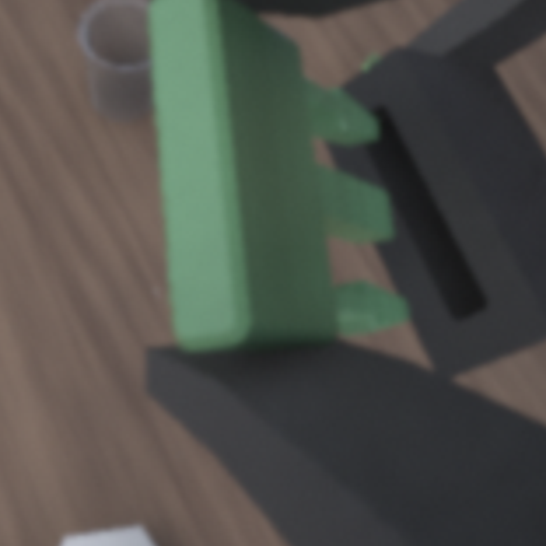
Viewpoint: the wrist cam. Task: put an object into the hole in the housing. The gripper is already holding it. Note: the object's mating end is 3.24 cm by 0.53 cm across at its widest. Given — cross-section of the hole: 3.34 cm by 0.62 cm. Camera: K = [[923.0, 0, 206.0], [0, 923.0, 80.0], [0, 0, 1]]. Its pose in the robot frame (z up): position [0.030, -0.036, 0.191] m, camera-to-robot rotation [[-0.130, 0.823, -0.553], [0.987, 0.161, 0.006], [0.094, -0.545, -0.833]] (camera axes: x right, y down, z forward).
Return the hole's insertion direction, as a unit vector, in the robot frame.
[-0.44, 0.64, -0.62]

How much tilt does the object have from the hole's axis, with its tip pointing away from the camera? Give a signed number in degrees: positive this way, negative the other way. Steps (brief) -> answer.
Tip at (374, 218)
50 mm back along its center line: (190, 153)
If it were straight, that would be at (127, 236)
The difference has a component of 58.7 px toward the camera
At about 7.53 px/mm, that's 58.7 / 7.53 = 7.8 mm
Its tail end leans asin(7.8 / 50) = 9° that way, so its tip points away from the camera
So: 9

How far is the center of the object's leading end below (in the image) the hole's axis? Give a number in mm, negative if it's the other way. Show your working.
Tip at (374, 218), hole at (417, 209)
Gap along the axis ≈ 8.4 mm
Pushed straight in, it lands at (402, 216)
Its miss has a component of 6.7 px down in the image
Scale that way ≈ 6.85 px/mm
Offset = 6.7 / 6.85 = 1.0 mm
So: 1.0

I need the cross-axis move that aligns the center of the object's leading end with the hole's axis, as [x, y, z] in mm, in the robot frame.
[-0.6, 1.7, 2.2]

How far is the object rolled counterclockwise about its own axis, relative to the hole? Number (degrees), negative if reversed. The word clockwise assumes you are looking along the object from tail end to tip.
-16

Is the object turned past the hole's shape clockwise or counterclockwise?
clockwise

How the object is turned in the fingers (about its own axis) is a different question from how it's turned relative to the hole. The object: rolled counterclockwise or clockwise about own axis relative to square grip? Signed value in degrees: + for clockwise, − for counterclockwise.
-12

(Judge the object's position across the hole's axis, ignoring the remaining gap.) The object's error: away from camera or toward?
Away from the camera.
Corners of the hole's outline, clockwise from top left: (352, 122), (383, 101), (491, 306), (454, 324)
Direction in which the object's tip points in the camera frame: [0.51, 0.25, 0.82]
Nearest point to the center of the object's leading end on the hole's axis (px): (390, 210)
